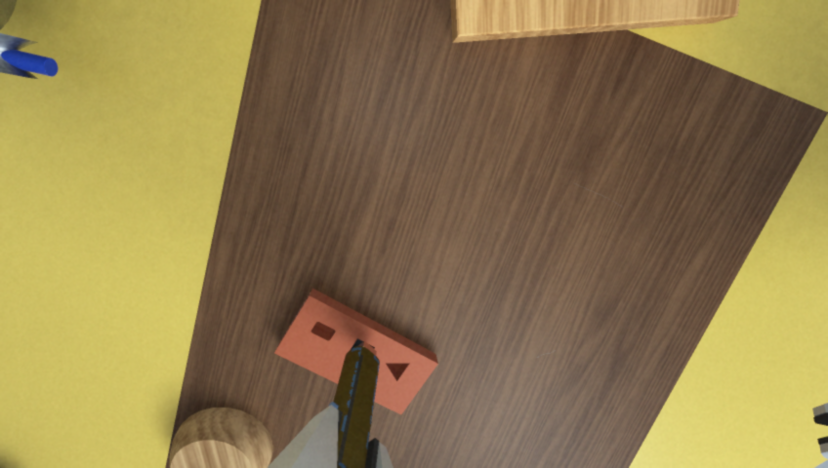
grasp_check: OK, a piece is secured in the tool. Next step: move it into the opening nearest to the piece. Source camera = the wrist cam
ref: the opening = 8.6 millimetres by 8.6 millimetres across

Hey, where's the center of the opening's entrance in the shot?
(361, 350)

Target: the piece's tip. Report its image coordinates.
(364, 348)

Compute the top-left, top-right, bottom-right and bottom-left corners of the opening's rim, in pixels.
(357, 338), (374, 347), (364, 362), (347, 353)

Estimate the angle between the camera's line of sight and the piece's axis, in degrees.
40°

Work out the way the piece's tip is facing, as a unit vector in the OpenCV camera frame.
[0.02, -0.41, 0.91]

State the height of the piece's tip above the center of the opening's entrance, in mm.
3.9 mm

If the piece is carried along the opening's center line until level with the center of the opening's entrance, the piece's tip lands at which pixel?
(365, 344)

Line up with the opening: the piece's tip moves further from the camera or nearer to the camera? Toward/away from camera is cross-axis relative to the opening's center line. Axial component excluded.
Further

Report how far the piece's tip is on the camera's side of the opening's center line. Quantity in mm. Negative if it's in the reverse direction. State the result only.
3.4

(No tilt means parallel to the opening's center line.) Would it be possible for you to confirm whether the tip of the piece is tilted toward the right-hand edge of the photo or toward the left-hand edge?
It is tilted toward the right-hand edge.

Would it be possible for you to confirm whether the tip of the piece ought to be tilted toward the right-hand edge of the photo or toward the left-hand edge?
It ought to be tilted toward the left-hand edge.

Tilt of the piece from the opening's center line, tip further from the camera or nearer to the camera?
Nearer

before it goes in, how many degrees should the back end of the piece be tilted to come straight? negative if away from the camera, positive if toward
+9°

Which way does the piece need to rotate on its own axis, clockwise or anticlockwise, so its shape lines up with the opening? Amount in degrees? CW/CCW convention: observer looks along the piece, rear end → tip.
Anticlockwise, 15°
